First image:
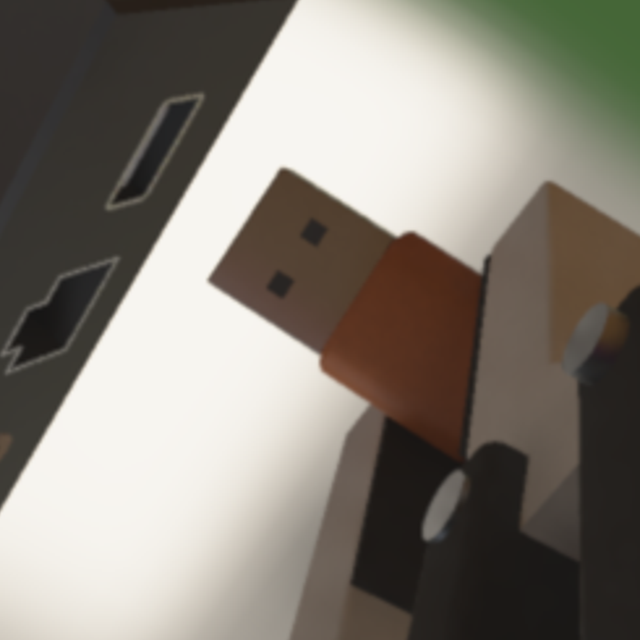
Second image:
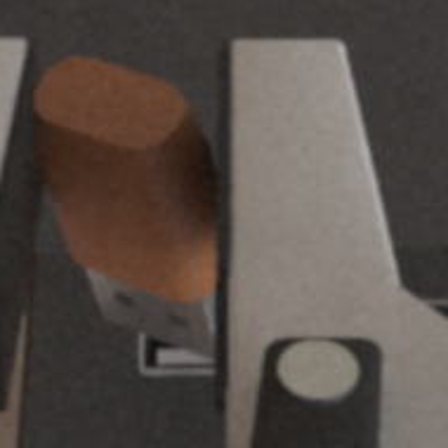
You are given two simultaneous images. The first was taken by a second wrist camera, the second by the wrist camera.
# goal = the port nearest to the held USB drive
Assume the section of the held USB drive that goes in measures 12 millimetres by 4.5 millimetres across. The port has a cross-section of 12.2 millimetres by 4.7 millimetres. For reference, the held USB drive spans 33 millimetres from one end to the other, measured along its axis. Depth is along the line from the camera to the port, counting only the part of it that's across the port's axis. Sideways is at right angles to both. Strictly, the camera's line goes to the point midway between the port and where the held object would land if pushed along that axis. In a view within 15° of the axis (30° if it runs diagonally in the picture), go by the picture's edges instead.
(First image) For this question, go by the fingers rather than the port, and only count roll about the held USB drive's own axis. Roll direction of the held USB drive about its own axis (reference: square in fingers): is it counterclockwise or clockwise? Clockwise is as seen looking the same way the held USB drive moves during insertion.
Clockwise
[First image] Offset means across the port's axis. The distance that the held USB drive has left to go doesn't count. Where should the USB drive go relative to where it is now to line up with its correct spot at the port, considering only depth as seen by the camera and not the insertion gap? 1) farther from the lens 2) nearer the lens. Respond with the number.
1
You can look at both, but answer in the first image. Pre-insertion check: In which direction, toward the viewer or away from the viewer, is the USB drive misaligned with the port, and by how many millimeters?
Toward the viewer, 3 mm
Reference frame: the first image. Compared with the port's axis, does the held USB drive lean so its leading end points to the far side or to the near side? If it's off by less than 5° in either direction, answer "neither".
Near side
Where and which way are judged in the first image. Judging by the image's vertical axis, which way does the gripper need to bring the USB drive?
Down
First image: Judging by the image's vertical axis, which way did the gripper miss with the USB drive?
Up
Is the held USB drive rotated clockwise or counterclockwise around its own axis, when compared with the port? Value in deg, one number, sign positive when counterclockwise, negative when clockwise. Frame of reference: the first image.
-24.6
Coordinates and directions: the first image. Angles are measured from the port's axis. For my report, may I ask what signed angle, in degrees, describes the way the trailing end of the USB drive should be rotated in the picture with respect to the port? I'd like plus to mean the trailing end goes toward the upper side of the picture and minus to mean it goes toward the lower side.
-10.0°
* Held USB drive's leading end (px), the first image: [249, 223]
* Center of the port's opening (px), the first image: [154, 151]
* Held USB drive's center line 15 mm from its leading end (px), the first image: [391, 316]
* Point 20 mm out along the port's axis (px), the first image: [307, 295]
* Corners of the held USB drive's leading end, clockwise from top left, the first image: [280, 164], [293, 168], [219, 281], [203, 282]
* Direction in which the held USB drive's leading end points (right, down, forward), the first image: [-0.85, -0.53, 0.06]
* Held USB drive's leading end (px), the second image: [172, 320]
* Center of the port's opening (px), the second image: [207, 344]
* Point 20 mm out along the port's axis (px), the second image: [194, 273]
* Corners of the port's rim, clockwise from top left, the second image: [145, 321], [270, 319], [270, 368], [143, 369]
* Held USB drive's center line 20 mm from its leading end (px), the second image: [136, 196]
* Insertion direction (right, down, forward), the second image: [0.03, 0.55, 0.83]
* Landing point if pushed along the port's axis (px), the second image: [181, 361]
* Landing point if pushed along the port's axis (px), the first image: [153, 133]
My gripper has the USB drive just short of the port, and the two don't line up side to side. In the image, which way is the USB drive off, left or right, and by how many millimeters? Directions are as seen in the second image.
Left, 3 mm
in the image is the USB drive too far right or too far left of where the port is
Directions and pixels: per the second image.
too far left
